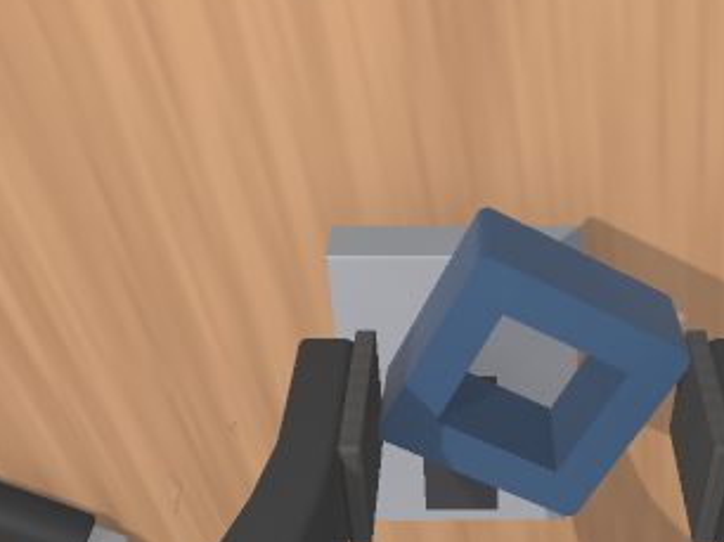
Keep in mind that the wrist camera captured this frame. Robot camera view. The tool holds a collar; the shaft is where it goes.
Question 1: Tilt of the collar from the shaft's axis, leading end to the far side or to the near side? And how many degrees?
8° to the far side
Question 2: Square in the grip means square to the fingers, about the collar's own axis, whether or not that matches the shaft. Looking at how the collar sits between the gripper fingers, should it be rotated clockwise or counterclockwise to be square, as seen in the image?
Counterclockwise
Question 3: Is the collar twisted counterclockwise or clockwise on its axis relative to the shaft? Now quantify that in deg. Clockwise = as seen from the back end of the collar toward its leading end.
28° clockwise
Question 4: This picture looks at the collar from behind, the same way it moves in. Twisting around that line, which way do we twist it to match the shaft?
Counterclockwise.
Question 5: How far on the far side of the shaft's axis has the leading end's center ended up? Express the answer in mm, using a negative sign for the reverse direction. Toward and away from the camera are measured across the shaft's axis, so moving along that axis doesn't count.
-33.3
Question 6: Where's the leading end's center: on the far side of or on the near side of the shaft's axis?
Near side
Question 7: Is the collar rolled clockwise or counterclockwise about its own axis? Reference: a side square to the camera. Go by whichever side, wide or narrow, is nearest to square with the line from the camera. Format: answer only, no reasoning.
Clockwise
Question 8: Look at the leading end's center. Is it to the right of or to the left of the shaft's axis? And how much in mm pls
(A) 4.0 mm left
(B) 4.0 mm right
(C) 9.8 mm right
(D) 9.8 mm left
C
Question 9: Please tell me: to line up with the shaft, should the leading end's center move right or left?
Left
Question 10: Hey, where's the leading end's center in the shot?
(526, 337)
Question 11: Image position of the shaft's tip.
(461, 485)
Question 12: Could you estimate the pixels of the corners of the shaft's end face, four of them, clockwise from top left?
(423, 460), (498, 459), (497, 509), (426, 509)
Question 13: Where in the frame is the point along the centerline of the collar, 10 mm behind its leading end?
(529, 379)
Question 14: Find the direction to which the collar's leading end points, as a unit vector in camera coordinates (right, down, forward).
[0.00, -0.52, 0.85]
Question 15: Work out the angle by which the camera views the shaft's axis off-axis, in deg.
48
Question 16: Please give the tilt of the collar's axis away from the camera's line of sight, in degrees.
31
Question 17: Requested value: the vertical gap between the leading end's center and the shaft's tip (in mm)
3.9
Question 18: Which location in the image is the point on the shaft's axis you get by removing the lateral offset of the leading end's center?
(461, 504)
